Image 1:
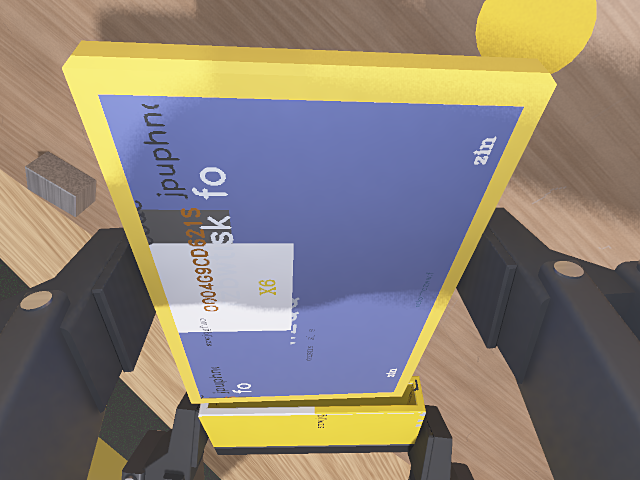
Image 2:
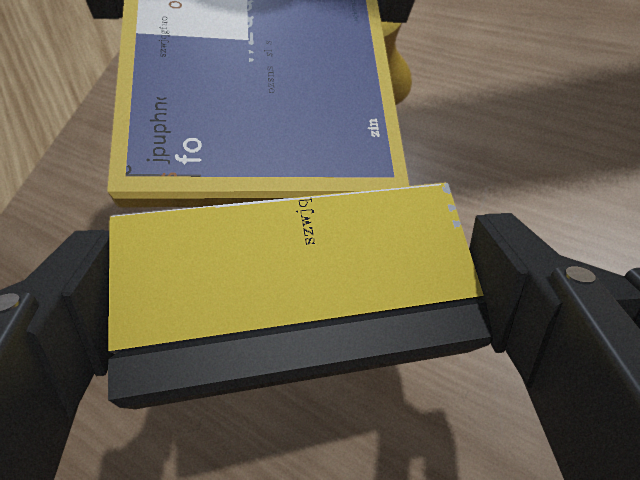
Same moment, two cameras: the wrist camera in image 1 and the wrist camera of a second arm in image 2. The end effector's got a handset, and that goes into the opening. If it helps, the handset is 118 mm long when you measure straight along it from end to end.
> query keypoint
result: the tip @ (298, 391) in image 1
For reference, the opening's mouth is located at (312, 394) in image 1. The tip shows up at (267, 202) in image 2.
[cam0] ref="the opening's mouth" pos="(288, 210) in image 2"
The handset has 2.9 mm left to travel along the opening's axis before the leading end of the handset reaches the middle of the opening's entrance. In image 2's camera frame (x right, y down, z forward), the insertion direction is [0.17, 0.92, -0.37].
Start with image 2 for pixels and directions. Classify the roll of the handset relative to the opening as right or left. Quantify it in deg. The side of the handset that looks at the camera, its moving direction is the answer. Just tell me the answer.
3° right
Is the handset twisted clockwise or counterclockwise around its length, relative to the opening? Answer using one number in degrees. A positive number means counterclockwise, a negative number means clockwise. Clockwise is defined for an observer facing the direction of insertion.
3
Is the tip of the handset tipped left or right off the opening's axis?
Left
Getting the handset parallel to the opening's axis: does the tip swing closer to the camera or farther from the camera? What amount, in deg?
2° closer
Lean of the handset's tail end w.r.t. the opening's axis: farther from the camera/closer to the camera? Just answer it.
Closer
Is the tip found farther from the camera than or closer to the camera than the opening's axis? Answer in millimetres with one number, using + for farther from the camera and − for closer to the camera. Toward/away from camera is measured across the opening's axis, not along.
0
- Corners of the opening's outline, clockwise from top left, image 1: (211, 385), (413, 382), (416, 404), (207, 407)
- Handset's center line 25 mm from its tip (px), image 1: (300, 357)
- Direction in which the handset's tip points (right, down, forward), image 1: [-0.07, 0.67, 0.74]
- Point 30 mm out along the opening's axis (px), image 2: (272, 111)
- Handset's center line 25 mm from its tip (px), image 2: (263, 116)
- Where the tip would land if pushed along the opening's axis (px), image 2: (269, 212)
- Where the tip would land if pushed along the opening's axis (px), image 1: (298, 394)
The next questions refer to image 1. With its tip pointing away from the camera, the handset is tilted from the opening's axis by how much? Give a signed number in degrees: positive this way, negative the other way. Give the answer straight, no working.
3
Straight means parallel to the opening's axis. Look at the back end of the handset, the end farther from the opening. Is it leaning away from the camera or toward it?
Toward it
